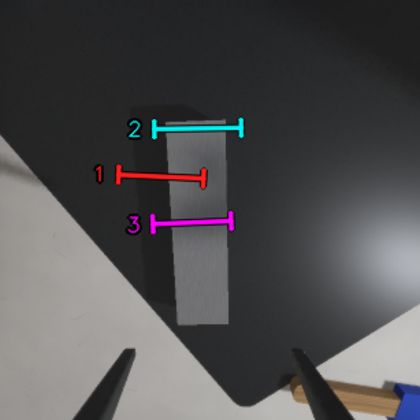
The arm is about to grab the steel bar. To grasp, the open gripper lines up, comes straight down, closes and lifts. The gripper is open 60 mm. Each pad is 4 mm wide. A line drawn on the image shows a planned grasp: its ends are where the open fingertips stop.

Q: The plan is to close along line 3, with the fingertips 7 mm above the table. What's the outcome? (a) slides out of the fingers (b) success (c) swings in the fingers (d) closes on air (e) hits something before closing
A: b
